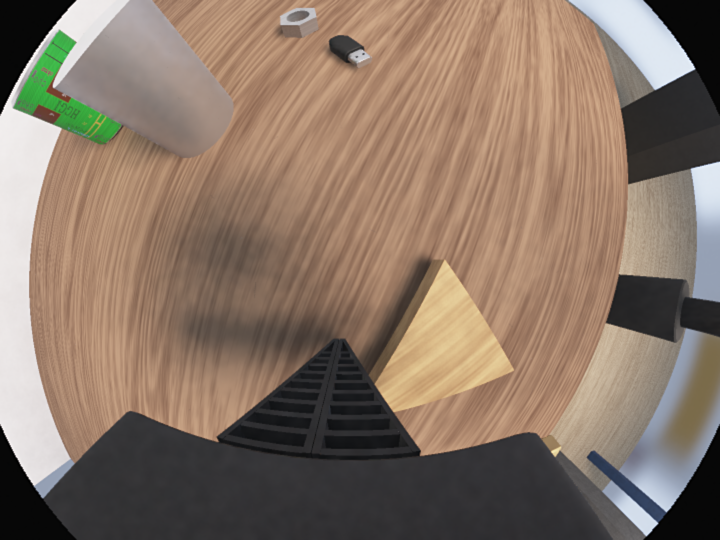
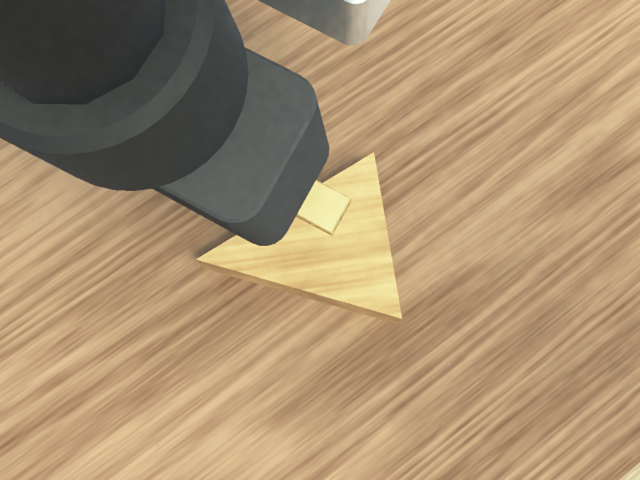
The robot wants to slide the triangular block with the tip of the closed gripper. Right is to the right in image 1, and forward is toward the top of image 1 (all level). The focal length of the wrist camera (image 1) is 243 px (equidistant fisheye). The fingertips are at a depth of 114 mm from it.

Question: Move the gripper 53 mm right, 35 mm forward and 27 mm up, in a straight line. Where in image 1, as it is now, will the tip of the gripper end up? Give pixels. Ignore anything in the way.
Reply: (473, 279)

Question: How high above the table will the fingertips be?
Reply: 37 mm

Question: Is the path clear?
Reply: Yes.
